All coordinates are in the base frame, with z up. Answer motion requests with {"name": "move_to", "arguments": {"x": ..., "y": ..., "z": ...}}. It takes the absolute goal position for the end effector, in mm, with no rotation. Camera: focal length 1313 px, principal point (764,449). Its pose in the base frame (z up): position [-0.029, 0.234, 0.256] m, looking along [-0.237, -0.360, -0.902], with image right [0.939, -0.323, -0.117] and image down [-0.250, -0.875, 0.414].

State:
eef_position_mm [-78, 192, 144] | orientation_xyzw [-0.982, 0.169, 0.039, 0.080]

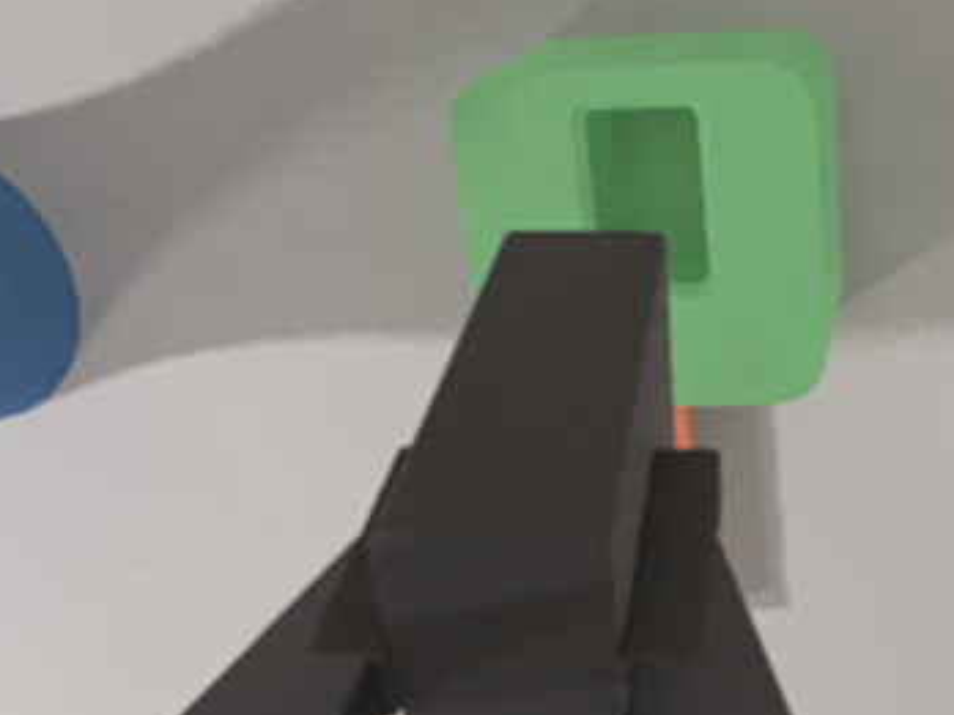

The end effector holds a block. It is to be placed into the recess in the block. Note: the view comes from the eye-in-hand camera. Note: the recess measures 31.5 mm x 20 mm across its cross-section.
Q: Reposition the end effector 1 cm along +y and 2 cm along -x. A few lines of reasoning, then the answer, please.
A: Now at [-78, 192, 144]
Move by [-20, 10, 0]
x: -78 - 20 = -98
y: 192 + 10 = 202
z: 144 + 0 = 144
Answer: {"name": "move_to", "arguments": {"x": -98, "y": 202, "z": 144}}
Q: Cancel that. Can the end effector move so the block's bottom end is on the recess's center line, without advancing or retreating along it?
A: {"name": "move_to", "arguments": {"x": -90, "y": 192, "z": 144}}
